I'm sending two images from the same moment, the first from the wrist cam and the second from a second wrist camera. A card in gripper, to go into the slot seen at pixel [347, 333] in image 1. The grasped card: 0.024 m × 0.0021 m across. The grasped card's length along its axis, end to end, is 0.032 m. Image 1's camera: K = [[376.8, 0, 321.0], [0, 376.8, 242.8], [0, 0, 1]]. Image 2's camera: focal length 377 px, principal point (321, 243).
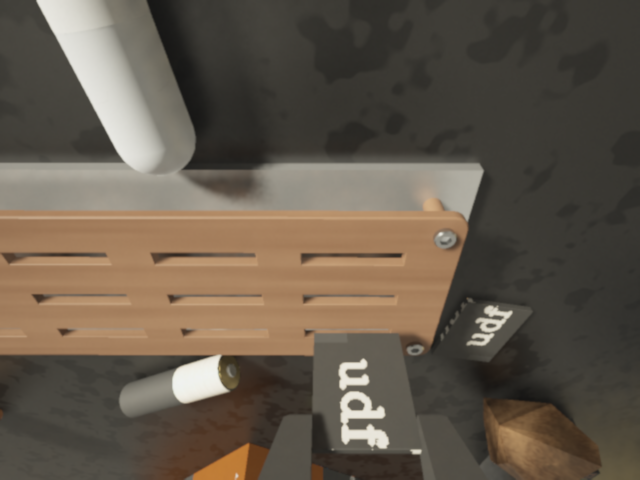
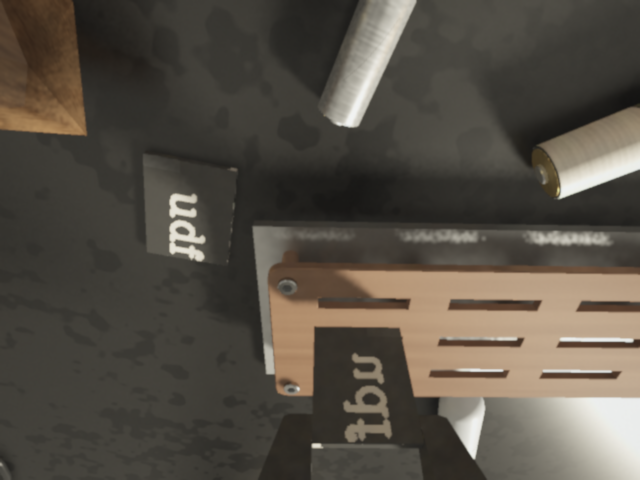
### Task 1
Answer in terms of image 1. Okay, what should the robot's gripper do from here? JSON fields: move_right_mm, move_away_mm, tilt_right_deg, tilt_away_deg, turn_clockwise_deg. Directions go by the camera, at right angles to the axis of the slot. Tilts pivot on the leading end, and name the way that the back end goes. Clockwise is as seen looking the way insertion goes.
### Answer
{"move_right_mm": -2.5, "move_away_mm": 5.3, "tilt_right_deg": 0, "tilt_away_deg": 3, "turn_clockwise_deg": 0}
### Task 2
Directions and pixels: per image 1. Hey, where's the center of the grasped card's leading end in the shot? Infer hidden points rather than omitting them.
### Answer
(356, 334)
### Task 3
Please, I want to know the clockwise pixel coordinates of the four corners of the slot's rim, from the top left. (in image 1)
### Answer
(304, 329), (390, 329), (389, 337), (305, 337)
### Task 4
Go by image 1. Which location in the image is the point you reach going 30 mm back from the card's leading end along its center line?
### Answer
(365, 442)
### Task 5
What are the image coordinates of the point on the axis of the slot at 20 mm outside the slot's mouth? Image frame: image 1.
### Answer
(351, 396)
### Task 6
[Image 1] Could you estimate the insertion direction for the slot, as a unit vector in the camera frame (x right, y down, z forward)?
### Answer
[0.00, -0.65, 0.76]
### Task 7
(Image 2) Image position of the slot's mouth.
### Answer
(363, 303)
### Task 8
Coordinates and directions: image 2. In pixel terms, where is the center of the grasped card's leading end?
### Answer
(356, 328)
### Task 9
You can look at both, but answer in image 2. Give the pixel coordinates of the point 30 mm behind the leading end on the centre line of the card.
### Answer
(366, 436)
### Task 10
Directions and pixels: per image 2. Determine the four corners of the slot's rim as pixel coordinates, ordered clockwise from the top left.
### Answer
(318, 297), (410, 298), (408, 309), (317, 308)
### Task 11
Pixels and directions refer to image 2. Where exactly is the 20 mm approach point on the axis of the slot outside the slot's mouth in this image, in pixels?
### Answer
(371, 361)
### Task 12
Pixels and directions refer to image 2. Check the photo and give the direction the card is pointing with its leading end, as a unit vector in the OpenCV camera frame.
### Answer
[0.00, -0.60, 0.80]
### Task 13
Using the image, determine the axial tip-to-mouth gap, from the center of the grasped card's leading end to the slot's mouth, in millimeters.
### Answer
4 mm
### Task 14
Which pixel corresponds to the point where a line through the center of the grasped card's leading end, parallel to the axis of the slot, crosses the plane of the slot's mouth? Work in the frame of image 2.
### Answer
(355, 317)
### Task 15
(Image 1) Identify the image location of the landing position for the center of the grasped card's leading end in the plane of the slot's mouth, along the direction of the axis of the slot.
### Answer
(355, 322)
